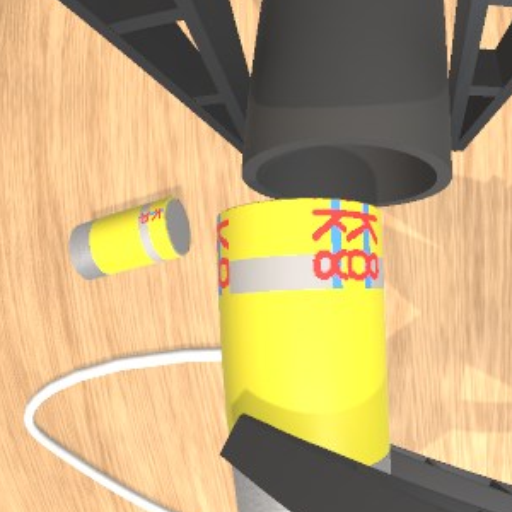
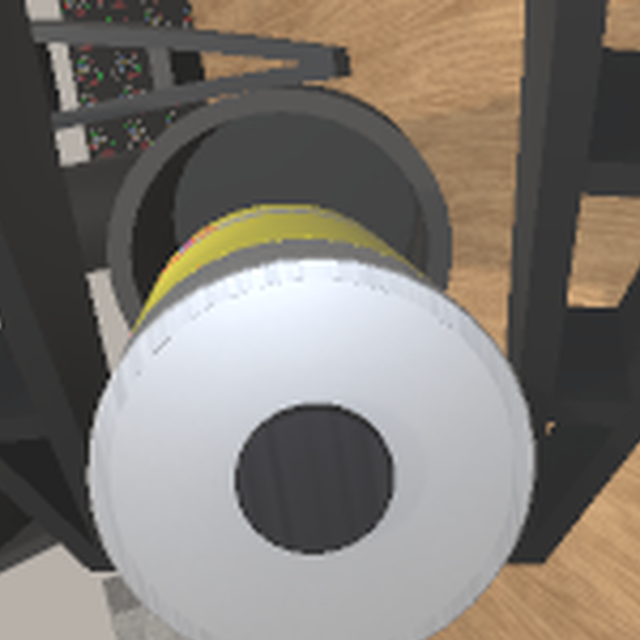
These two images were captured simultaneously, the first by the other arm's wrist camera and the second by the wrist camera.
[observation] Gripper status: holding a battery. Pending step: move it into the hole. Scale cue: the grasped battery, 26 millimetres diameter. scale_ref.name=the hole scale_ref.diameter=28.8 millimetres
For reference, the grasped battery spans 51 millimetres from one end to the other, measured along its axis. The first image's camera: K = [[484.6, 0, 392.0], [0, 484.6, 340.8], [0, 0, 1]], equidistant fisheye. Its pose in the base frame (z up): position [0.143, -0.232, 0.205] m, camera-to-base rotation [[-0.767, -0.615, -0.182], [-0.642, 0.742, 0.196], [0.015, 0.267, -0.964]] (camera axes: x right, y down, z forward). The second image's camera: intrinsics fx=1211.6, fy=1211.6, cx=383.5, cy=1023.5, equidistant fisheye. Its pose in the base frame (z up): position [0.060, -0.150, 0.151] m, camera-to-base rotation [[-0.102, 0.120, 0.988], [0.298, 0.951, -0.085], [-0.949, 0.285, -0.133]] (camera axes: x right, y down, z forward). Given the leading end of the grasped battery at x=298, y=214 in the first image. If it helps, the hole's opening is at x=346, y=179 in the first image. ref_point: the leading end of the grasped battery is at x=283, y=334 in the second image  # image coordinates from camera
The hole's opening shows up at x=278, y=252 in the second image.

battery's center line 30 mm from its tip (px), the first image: x=306, y=402
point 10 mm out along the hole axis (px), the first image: x=345, y=240
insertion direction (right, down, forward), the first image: [0.00, -1.00, 0.01]
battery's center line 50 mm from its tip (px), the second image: x=314, y=476
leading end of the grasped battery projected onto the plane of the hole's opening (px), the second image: x=285, y=322
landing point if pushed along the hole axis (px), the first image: x=300, y=180
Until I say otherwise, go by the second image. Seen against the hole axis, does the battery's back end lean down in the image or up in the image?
up
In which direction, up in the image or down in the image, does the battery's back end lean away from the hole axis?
up
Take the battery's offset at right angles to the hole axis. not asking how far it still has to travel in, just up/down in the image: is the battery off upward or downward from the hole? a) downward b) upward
a
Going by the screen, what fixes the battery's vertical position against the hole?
Bring it higher
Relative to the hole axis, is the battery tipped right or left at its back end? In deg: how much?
right, 5°
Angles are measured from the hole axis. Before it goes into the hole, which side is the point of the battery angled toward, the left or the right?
It's angled toward the left.
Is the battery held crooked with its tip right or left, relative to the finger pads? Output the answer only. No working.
left
